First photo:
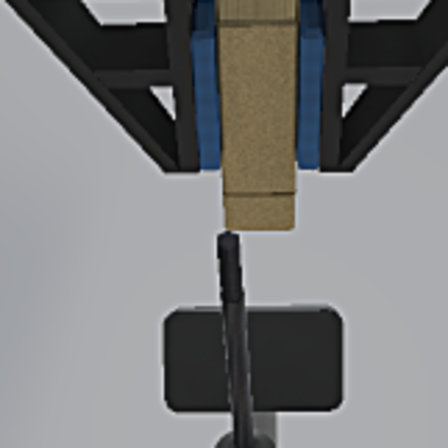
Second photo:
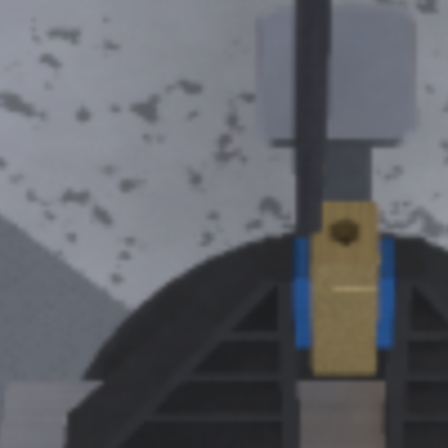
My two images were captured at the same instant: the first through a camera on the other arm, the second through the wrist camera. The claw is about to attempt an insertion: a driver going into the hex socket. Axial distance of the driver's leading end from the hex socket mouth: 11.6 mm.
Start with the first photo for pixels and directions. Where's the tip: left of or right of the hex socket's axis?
left

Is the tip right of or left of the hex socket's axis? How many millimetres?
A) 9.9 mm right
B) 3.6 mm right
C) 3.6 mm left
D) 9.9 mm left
C
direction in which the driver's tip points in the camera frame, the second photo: [-0.01, 0.67, 0.74]
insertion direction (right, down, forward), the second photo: [0.01, 0.70, 0.71]

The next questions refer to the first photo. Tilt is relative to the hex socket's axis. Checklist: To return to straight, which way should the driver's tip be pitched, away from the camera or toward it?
The tip should be pitched 2° away from the camera.

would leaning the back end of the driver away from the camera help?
no
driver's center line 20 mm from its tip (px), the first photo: (236, 340)
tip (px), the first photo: (227, 238)
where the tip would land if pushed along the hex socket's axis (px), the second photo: (309, 286)
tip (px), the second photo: (308, 224)

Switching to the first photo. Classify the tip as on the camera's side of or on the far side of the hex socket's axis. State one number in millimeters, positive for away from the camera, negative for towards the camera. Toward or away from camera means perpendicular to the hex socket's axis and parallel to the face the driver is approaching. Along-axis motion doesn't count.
6.6

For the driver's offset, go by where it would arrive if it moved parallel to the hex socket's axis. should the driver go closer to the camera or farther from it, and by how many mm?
closer to the camera, 6.6 mm
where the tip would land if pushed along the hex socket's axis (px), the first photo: (224, 162)
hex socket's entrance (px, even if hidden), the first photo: (259, 204)
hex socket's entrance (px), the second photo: (344, 232)

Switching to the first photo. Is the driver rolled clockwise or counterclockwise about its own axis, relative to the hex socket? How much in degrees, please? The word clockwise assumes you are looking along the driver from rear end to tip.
Hard to tell from this view: probably between 11° clockwise and 21° counterclockwise. I'd look again from closer, or from another side.
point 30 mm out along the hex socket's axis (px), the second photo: (346, 54)
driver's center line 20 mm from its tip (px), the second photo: (311, 109)
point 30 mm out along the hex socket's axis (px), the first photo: (260, 377)

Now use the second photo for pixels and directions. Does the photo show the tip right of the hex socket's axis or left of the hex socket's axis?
left

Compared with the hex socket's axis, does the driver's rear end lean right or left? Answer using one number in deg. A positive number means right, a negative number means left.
1

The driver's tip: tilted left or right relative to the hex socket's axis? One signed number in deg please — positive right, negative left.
-1
